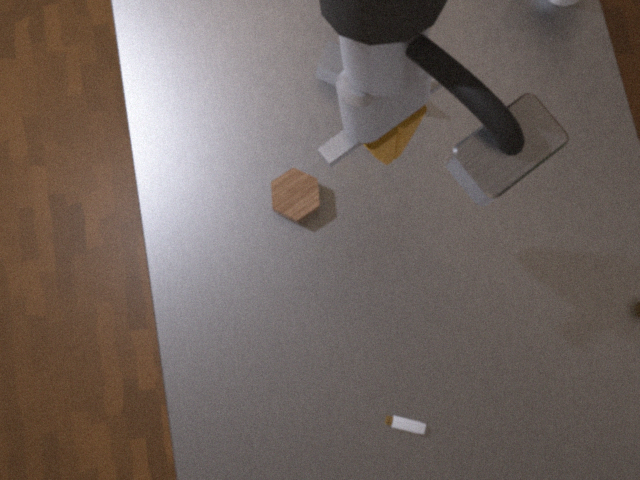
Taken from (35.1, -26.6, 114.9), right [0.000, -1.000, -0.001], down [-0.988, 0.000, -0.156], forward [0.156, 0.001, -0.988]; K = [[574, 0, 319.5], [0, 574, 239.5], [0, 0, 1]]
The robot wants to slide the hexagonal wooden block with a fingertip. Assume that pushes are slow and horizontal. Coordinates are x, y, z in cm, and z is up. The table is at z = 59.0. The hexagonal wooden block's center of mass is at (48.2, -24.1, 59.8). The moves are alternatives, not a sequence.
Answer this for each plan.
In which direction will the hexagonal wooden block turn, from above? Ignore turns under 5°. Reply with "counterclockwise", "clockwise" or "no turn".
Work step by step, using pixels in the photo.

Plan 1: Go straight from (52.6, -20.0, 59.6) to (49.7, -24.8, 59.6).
Center of mass: (295, 195)
Path: (255, 152) to (302, 181)
Looking along the push, its line passes 1.6 cm left of the center of mass.
Pushing on the left turns it clockwise.
Answer: clockwise

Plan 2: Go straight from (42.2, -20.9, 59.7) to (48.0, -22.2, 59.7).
Center of mass: (295, 195)
Path: (262, 256) to (275, 198)
Looking along the push, its line passes 1.8 cm left of the center of mass.
Pushing on the left turns it clockwise.
Answer: clockwise
